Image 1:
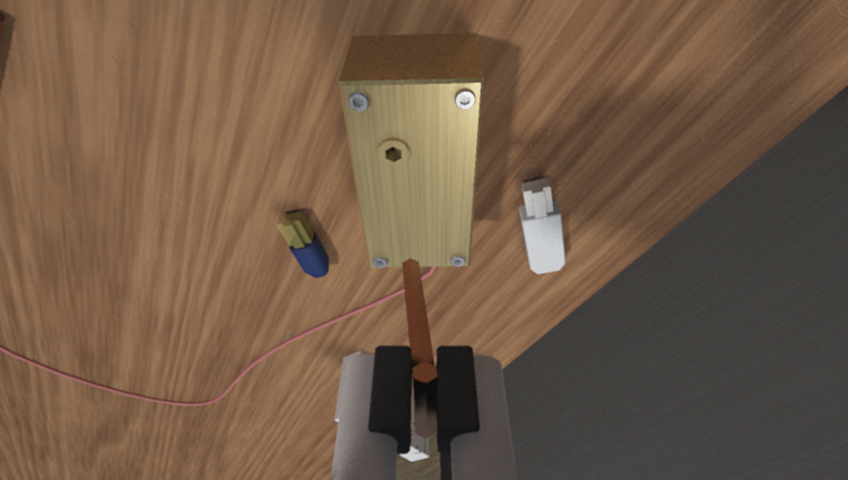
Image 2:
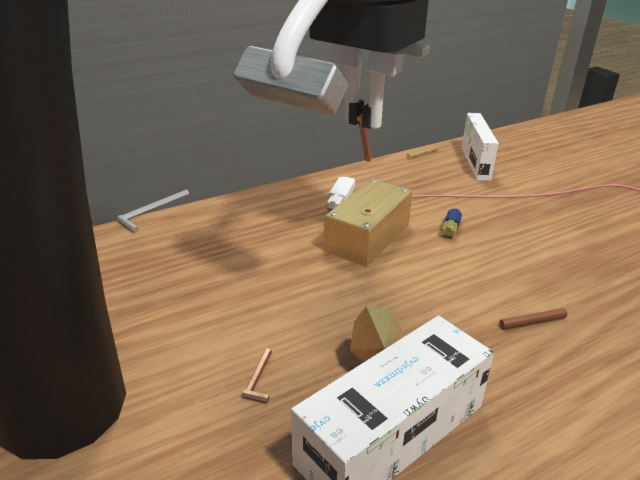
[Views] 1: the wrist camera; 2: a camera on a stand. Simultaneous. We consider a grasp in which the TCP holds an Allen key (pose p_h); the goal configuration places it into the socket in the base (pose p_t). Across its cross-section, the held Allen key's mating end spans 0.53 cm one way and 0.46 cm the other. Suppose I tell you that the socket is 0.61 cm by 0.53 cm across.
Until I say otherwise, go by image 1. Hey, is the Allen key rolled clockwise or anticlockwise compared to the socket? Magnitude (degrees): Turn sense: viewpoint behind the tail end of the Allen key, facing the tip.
1.3° clockwise
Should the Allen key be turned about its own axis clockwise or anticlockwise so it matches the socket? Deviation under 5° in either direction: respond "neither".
neither
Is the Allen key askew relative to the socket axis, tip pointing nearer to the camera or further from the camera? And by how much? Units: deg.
13.6° further
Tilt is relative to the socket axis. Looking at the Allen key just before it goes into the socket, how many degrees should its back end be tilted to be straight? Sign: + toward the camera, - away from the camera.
-13.6°
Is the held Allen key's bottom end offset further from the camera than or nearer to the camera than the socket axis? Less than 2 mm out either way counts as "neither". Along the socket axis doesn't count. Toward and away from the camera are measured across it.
Further
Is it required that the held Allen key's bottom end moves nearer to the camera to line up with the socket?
Yes
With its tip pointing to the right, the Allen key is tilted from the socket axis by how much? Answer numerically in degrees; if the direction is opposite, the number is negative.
-4.4
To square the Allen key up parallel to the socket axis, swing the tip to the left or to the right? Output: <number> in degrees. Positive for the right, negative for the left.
+4.4
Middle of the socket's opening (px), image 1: (393, 154)
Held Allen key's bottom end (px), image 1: (410, 265)
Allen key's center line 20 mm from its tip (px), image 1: (416, 313)
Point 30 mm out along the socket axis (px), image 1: (388, 214)
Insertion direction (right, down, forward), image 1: [0.00, -0.70, 0.71]
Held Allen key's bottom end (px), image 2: (368, 160)
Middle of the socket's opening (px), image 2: (367, 210)
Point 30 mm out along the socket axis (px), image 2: (369, 179)
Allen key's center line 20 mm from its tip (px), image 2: (364, 139)
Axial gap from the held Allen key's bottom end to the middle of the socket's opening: 42 mm
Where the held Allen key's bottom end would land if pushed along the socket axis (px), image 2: (365, 205)
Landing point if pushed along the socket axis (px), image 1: (413, 173)
